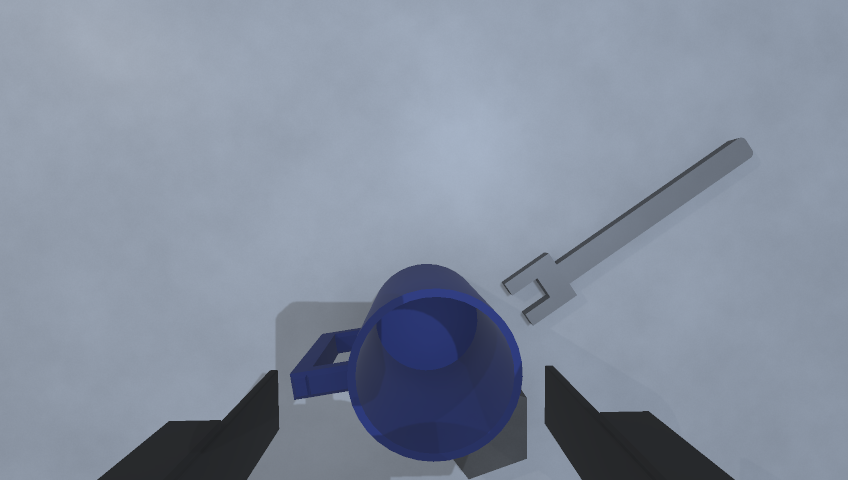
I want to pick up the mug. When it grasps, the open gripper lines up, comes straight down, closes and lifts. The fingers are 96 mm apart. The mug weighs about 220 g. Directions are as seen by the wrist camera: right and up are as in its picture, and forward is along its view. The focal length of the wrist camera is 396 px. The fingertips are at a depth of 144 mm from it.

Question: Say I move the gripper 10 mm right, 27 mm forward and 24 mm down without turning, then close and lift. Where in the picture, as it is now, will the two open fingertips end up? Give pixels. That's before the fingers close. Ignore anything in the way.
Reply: [325, 430] and [547, 425]

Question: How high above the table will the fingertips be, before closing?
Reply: 92 mm

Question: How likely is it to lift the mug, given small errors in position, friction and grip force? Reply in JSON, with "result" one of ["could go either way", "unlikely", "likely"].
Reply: {"result": "likely"}

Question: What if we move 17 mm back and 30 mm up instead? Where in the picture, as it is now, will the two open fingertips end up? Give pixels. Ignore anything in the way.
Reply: [259, 324] and [560, 320]

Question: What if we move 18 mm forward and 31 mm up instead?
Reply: [295, 304] and [530, 301]

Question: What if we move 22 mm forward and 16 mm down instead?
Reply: [298, 415] and [528, 410]
